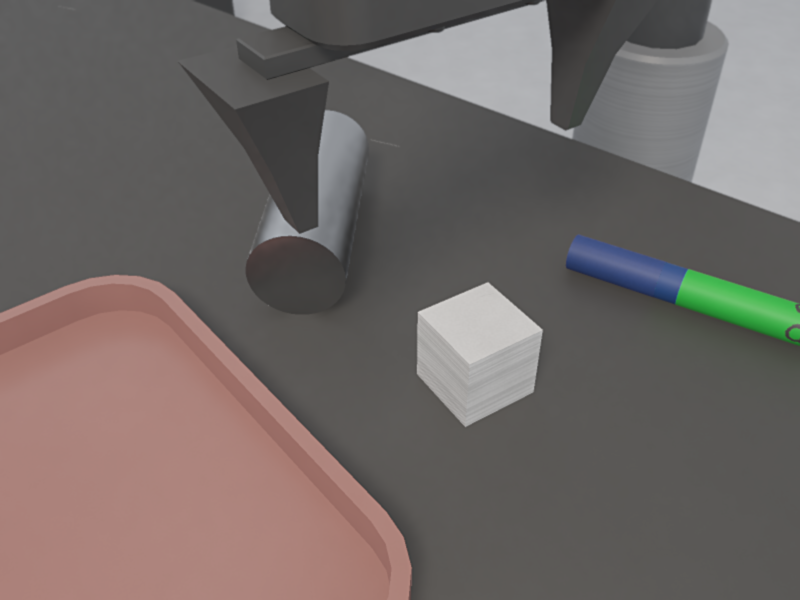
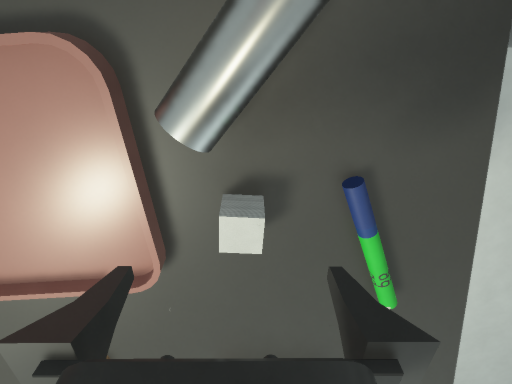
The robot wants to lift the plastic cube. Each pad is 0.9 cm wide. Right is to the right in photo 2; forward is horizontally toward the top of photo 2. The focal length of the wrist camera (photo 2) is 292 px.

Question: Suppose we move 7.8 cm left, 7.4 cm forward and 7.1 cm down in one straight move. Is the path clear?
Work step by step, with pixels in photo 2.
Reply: Path of the gripper's tip: [230, 271] to [106, 98]
Height above the table: 8.7 cm to 1.5 cm
After 9.7 cm, a finger hits the solid steel rod at [219, 130].
Answer: No

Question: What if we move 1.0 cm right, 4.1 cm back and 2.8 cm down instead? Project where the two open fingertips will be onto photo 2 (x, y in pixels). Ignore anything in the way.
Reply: [174, 285] and [325, 286]

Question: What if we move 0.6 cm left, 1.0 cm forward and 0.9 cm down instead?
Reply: [124, 244] and [314, 245]

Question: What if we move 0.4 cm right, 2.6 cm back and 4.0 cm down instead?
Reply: [167, 257] and [315, 257]

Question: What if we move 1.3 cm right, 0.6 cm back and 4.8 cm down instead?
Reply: [179, 226] and [329, 227]
